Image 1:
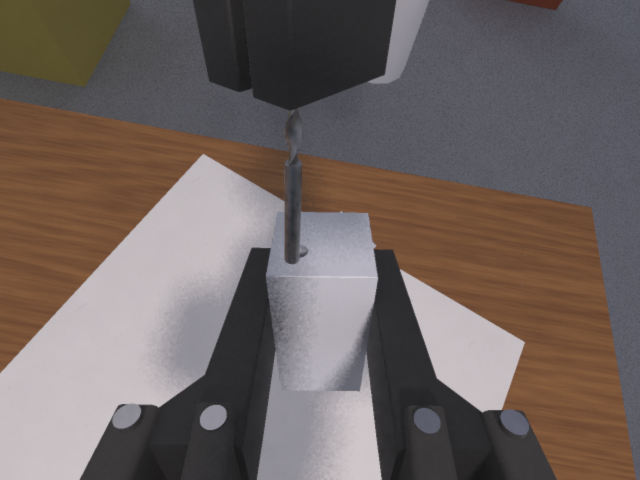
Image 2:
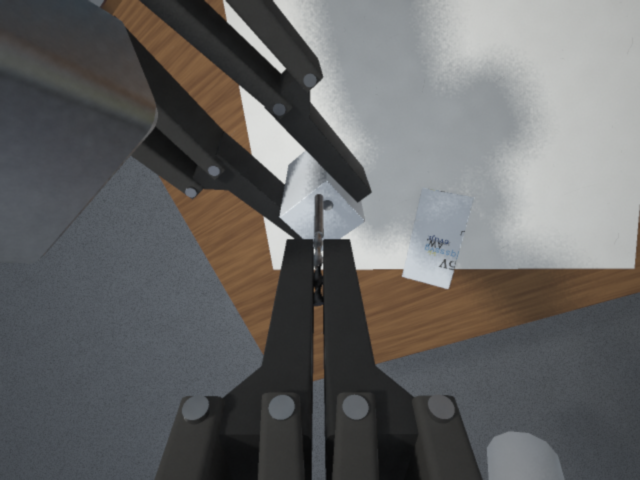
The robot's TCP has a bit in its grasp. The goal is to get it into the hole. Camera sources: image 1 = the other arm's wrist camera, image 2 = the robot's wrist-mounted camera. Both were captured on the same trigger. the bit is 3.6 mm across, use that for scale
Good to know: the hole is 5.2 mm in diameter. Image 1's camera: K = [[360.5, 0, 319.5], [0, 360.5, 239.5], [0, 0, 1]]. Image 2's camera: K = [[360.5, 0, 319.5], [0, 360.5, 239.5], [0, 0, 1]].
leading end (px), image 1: (292, 260)
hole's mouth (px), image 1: (298, 251)
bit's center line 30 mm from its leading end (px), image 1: (293, 139)
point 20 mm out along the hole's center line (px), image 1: (295, 184)
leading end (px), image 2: (319, 197)
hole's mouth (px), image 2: (327, 205)
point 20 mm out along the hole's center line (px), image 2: (328, 231)
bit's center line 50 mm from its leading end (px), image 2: (318, 286)
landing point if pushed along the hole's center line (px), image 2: (318, 193)
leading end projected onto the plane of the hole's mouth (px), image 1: (292, 269)
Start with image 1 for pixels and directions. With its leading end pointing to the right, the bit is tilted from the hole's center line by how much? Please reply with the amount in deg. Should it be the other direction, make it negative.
-3
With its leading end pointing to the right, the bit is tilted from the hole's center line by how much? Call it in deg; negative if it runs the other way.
-3
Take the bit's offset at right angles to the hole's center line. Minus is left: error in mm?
-1.6 mm
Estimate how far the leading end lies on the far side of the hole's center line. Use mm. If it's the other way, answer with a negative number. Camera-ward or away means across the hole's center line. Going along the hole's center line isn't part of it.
-6.4
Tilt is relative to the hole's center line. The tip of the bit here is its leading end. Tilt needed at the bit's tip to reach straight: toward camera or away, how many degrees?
Away, 3°
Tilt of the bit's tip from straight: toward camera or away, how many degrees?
Toward, 3°
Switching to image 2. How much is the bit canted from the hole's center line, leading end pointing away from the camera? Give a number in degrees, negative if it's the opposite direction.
-4
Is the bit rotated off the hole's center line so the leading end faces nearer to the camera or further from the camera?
nearer
